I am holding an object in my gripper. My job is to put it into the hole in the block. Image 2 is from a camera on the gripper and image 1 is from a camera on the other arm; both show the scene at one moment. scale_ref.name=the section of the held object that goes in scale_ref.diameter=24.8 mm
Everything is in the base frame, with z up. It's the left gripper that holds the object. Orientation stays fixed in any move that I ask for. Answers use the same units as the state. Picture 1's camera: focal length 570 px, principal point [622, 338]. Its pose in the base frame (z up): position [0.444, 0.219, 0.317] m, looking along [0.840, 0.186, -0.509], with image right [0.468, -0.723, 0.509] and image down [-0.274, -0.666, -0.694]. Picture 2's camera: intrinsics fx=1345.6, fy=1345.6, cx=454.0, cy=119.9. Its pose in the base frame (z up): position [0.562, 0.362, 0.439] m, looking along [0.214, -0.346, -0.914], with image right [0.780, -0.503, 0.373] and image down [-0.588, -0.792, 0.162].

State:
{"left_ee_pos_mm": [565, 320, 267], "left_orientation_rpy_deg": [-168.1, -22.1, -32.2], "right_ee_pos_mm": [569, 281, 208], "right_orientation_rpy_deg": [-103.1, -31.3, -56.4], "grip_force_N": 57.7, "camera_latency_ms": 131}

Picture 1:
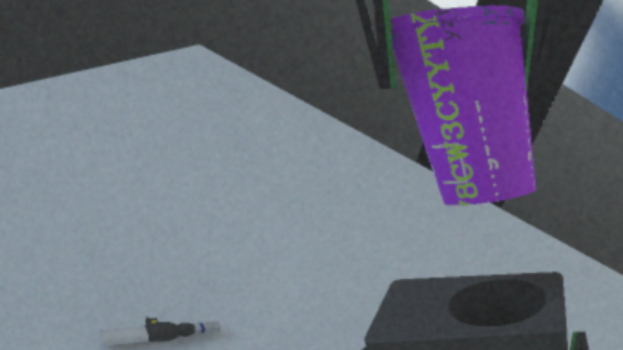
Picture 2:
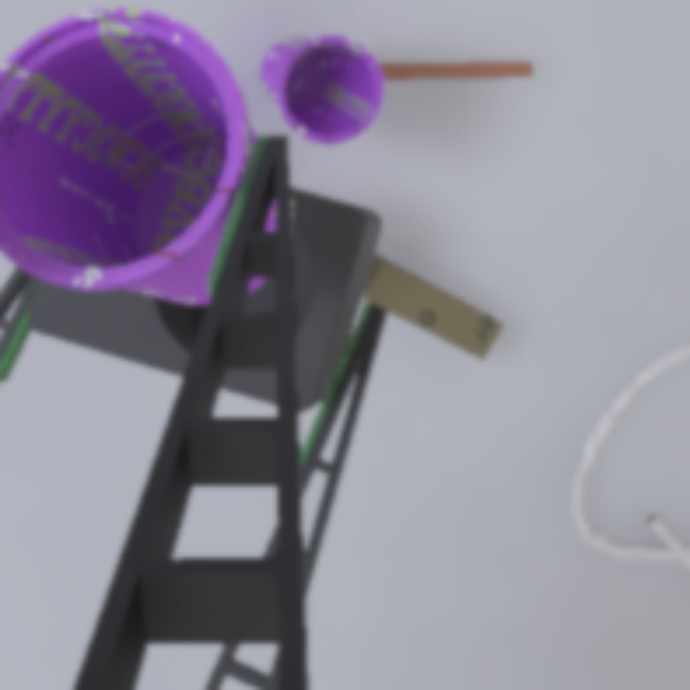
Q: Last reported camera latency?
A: 131 ms
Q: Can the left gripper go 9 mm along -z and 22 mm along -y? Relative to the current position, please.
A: [0, -22, -9]
